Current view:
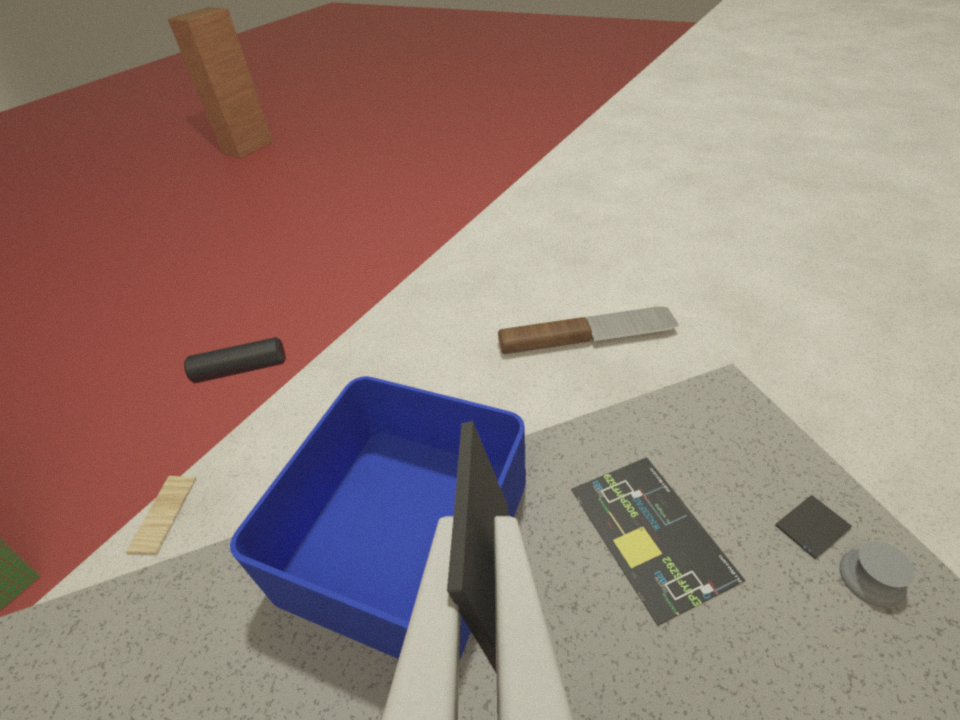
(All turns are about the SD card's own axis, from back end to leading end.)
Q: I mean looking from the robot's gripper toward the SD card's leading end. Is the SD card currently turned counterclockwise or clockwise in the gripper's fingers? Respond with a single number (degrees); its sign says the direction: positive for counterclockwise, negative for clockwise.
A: 17
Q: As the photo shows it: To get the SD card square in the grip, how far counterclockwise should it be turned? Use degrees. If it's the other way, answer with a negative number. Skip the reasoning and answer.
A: -17
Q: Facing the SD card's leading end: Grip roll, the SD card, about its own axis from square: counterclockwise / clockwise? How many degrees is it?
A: 17 degrees clockwise
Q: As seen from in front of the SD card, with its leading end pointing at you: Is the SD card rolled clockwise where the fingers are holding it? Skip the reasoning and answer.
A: yes
